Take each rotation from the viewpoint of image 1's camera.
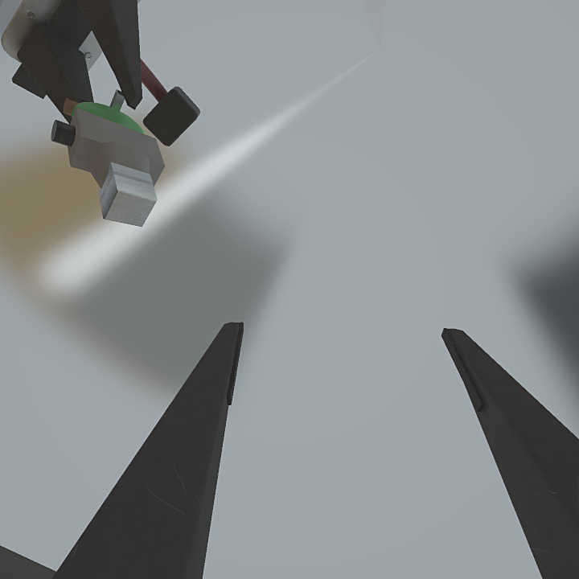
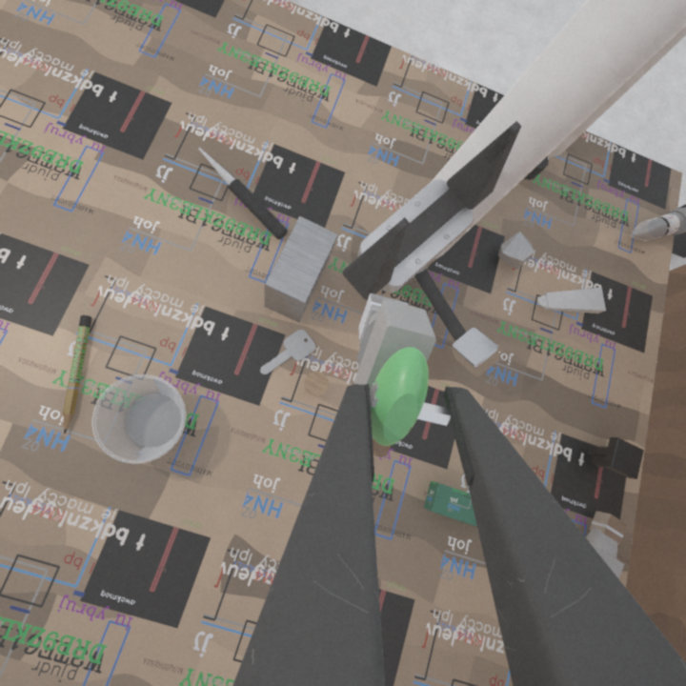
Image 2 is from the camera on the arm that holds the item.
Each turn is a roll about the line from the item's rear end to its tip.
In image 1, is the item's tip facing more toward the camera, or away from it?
toward

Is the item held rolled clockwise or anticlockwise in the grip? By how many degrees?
13.9° anticlockwise

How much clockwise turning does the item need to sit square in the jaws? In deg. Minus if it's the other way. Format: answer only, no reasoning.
+13.9
